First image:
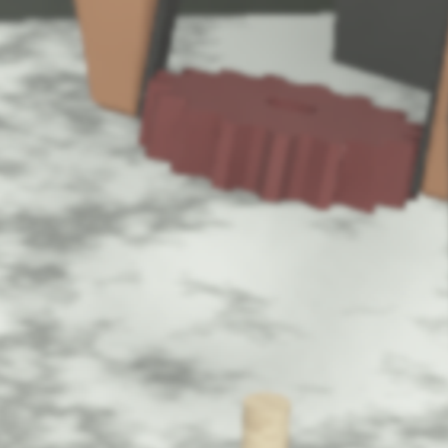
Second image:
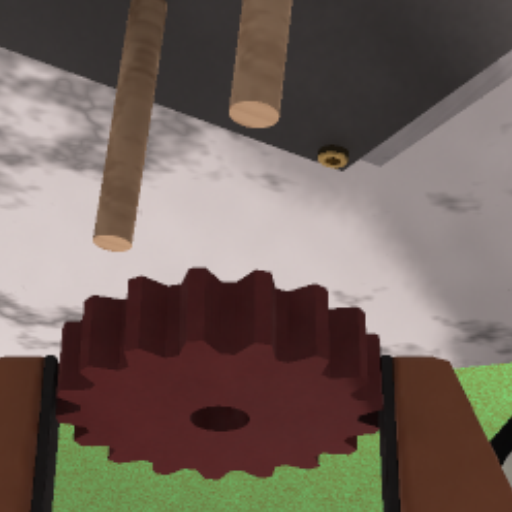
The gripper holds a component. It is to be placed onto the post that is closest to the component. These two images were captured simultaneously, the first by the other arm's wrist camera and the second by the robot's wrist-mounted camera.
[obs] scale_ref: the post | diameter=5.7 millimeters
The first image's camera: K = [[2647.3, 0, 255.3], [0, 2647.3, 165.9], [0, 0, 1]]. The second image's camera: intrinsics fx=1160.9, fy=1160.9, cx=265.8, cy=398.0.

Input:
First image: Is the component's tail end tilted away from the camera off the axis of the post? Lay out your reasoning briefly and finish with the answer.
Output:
If it were straight, the component would be seen about 70° from end-on
It's seen about 77° from end-on
Its tail end leans 77 - 70 = 7° away from the camera, so its leading end points towards the camera
So: yes
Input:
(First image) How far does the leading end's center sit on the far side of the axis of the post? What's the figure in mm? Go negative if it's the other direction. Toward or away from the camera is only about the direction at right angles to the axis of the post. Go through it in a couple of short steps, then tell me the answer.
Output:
The first image: leading end at [278, 169], post at [266, 402]
The second image: leading end at [221, 352], post at [254, 114]
Let g be the gap along the axis, d the offset away from the first image's camera, and s the offset to the right in the first image
s ≈ 0.0 mm
In the first image it looks 26.6 mm out along the axis: 0.91 g + 0.42 d = 26.6
In the second image it looks 24.1 mm out along the axis: 0.86 g - 0.46 d - 0.21 s = 24.1
Solving: g = 28.7 mm, d = 1.2 mm
So: 1.2
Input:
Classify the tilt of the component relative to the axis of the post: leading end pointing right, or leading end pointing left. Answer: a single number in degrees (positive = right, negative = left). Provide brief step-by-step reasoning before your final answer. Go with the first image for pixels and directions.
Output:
Leading end at [278, 169]
10 mm back along its center line: [294, 85]
If it were straight, that would be at [281, 86]
The difference has a component of 12.8 px right
At about 8.82 px/mm, that's 12.8 / 8.82 = 1.5 mm
Its tail end leans asin(1.5 / 10) = 9° that way, so its leading end points left
So: -9
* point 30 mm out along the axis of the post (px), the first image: [278, 162]
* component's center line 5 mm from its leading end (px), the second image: [220, 395]
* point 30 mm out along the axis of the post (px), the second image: [223, 368]
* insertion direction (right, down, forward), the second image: [0.10, -0.95, 0.29]
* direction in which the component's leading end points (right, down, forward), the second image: [0.00, -0.90, 0.43]
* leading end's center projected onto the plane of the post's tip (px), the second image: [250, 108]
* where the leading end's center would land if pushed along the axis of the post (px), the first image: [267, 397]
